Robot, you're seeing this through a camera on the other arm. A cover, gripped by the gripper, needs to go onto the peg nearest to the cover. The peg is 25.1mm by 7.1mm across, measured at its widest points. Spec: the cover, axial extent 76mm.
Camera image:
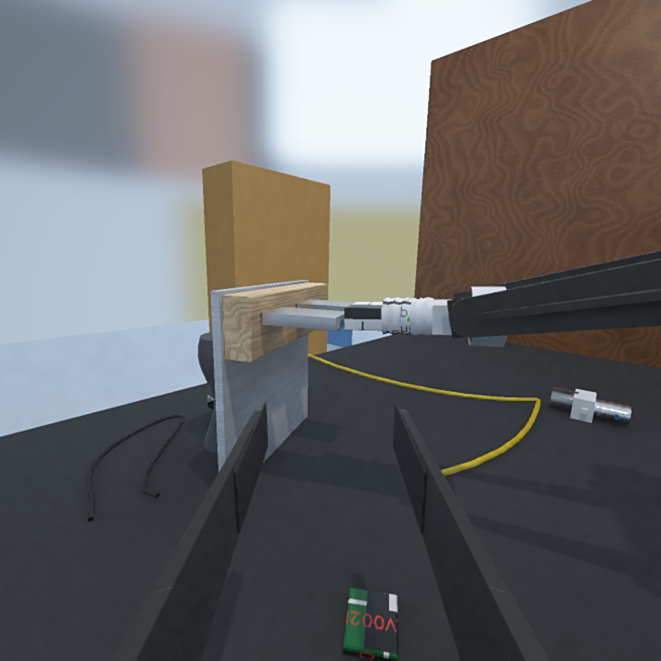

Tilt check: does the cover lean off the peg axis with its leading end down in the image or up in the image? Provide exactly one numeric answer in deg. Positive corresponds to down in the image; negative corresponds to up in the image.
3.5

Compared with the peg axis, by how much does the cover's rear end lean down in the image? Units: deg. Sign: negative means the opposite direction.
-3.5

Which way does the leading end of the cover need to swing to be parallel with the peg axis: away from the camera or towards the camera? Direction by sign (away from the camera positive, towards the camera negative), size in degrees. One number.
1.3

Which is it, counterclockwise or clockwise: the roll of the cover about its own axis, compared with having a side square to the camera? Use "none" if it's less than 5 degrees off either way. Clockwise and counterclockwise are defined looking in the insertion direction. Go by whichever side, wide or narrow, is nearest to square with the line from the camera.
counterclockwise

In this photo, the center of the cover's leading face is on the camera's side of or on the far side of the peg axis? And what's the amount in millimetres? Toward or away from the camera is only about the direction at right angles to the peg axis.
far side, 3.8 mm

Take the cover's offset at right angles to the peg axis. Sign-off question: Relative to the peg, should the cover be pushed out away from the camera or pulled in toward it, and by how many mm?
In toward the camera, 3.8 mm
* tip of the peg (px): (345, 321)
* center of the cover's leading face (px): (351, 315)
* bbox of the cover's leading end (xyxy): [344, 301, 357, 330]
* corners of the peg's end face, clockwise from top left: (339, 319), (351, 312), (351, 323), (338, 330)
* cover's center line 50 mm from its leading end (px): (446, 316)
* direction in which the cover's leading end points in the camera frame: [-0.96, -0.02, 0.29]
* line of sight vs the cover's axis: 76.2 degrees
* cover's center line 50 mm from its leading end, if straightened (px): (446, 322)
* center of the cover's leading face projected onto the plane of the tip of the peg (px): (348, 314)
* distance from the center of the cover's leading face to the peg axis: 5.3 mm
